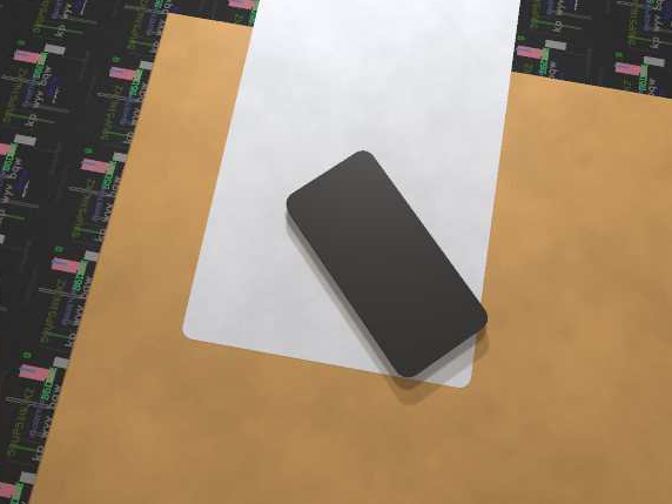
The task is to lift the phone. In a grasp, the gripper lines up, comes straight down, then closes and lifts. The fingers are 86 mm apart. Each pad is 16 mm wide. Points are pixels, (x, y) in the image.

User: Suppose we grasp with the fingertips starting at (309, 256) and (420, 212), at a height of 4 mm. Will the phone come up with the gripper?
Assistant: Yes
